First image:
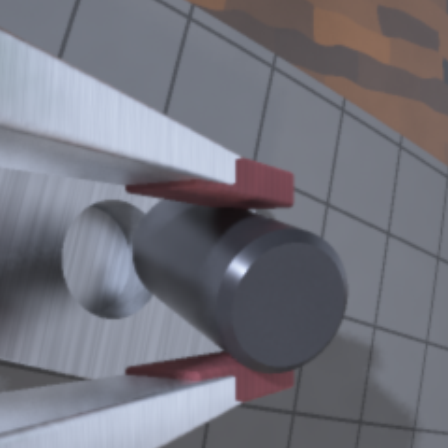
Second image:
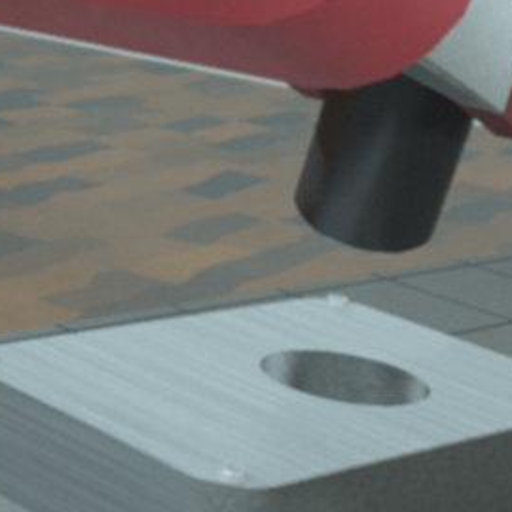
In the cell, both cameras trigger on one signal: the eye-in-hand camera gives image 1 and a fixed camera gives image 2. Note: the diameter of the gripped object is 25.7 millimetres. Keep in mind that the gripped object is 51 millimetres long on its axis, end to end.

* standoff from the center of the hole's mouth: 29.7 mm
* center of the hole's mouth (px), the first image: (114, 259)
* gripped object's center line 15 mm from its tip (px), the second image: (384, 151)
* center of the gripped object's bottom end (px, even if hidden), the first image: (183, 247)
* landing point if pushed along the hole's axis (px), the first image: (115, 250)
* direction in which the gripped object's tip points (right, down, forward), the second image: [-0.12, 0.78, 0.61]
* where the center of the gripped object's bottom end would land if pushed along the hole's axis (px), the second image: (333, 373)
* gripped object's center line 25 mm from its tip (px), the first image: (227, 271)
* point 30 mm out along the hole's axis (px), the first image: (183, 256)
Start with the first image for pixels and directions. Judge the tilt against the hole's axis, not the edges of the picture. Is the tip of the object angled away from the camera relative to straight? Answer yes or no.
yes
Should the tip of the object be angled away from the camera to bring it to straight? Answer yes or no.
no
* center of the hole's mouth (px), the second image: (344, 376)
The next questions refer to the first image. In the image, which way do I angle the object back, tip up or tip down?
Tip down
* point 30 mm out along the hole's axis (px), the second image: (372, 221)
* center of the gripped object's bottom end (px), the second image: (361, 220)
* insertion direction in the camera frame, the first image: [-0.75, 0.00, 0.67]
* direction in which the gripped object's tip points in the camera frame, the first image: [-0.52, -0.23, 0.82]
